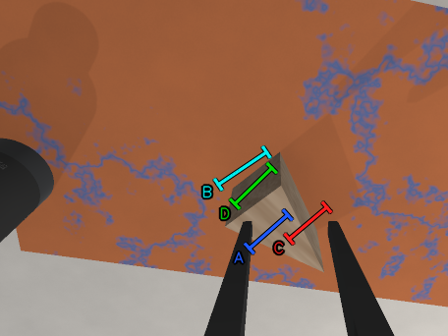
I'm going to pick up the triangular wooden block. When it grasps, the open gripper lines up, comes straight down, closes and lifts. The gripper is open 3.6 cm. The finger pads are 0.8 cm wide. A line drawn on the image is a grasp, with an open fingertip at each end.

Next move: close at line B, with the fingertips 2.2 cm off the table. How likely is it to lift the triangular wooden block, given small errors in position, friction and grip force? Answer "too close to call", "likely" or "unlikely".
unlikely
